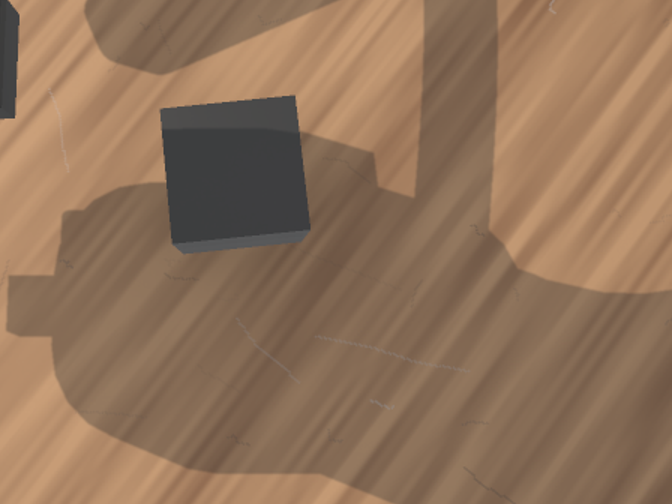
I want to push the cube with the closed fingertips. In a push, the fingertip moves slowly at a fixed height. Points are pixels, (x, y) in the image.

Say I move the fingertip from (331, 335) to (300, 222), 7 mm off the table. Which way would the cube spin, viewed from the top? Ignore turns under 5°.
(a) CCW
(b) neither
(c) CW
a
